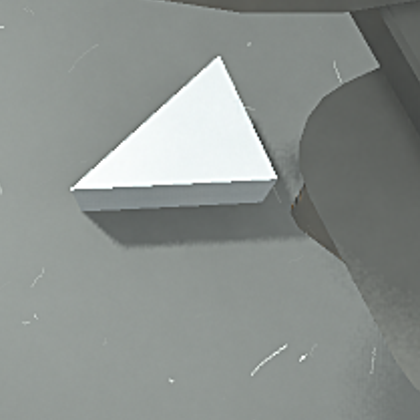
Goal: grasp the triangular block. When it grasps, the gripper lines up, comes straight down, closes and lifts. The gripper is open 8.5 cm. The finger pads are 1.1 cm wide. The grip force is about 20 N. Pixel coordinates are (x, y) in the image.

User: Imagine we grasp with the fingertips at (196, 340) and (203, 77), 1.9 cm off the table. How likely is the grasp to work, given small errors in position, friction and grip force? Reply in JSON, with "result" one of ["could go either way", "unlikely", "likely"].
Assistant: {"result": "could go either way"}
